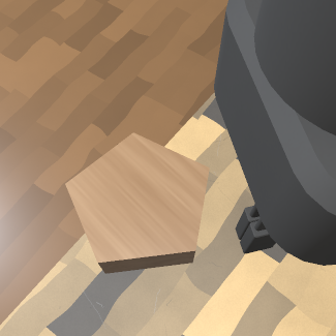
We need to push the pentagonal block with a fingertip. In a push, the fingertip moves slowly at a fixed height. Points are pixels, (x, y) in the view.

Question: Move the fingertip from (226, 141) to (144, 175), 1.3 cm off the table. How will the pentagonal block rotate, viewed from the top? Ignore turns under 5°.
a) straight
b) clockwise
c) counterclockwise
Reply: c
